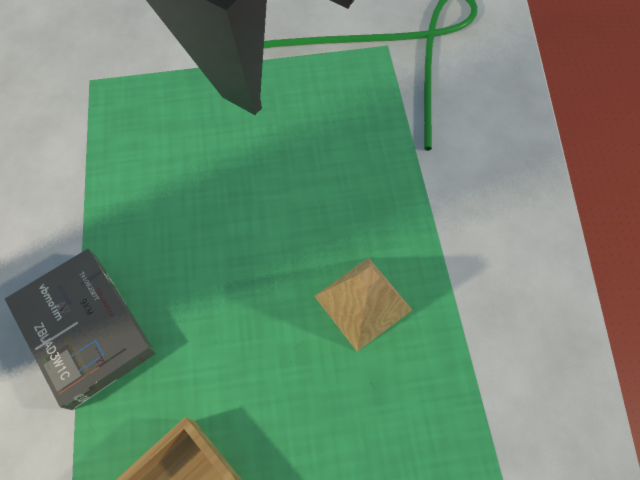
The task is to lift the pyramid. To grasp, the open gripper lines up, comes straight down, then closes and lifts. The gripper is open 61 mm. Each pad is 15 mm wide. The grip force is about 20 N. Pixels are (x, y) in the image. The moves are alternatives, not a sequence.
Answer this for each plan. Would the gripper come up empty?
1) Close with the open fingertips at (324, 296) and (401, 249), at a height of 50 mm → No.
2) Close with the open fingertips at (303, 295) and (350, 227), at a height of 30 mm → Yes.
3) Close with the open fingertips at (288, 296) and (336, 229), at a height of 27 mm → Yes.
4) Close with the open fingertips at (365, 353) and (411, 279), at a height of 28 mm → Yes.
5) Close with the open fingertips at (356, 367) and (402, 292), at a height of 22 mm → Yes.
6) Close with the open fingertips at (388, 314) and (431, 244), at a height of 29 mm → Yes.
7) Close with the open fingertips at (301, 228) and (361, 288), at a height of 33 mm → Yes.
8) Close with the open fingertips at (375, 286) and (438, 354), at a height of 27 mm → Yes.
